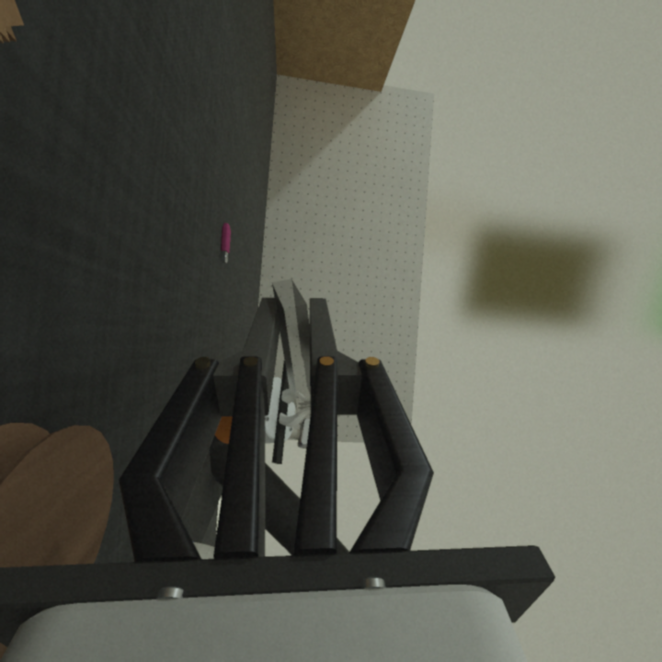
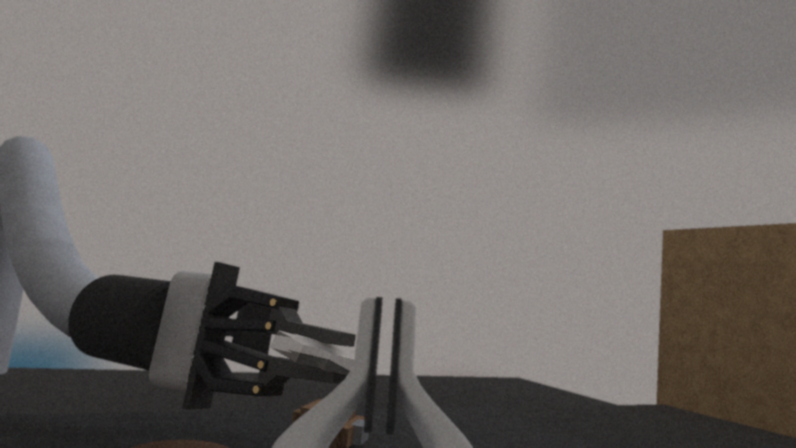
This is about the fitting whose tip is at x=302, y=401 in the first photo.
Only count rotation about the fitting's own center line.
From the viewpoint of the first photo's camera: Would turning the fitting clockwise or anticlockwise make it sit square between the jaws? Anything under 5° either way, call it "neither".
clockwise
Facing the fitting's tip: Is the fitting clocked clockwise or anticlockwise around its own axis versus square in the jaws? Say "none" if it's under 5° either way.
clockwise
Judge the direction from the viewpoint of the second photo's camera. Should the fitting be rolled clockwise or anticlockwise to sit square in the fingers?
anticlockwise
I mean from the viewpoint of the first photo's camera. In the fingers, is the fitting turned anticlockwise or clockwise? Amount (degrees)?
anticlockwise, 15°
